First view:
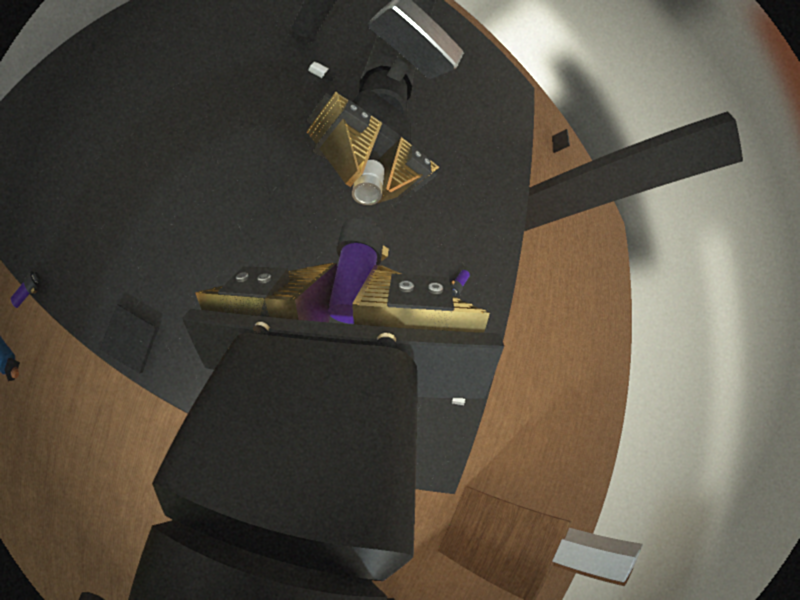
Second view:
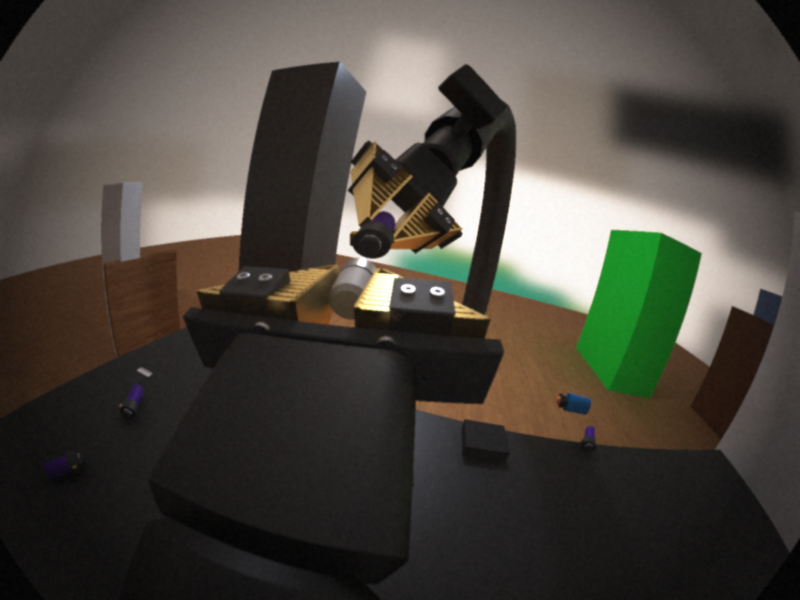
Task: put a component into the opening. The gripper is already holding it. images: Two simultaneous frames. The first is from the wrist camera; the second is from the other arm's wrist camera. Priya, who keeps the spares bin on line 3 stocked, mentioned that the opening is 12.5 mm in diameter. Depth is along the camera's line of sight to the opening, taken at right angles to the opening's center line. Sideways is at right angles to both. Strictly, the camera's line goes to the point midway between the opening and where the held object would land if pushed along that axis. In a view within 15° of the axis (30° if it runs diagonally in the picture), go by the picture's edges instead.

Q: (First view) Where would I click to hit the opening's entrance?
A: (366, 194)
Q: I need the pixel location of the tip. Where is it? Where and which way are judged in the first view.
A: (364, 224)
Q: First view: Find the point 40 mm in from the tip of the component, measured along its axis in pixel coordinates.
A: (351, 297)
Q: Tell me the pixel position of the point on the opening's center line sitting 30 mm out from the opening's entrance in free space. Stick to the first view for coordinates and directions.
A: (360, 235)
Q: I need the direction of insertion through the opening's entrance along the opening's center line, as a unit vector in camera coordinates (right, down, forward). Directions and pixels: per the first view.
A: [0.02, -0.87, 0.50]
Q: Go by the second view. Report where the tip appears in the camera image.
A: (368, 248)
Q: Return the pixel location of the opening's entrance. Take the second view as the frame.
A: (359, 274)
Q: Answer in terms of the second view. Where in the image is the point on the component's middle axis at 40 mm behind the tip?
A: (381, 225)
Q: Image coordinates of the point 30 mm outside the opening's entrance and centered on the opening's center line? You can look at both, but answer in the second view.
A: (370, 248)
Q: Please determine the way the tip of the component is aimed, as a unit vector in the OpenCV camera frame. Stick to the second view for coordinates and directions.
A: [-0.11, 0.51, -0.85]
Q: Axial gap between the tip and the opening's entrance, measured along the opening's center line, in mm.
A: 25 mm
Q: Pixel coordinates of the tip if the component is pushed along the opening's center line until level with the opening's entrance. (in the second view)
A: (359, 269)
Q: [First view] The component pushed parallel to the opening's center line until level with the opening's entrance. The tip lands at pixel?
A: (369, 191)
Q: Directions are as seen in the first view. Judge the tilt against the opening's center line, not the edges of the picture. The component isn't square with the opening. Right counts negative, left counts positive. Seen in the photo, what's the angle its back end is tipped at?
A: 3°
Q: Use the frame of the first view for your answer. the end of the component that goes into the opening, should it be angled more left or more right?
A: left
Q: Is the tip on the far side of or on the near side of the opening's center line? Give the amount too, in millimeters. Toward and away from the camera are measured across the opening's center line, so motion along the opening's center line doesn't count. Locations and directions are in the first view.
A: near side, 2 mm
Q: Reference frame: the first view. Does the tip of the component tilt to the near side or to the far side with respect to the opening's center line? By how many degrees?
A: 0°
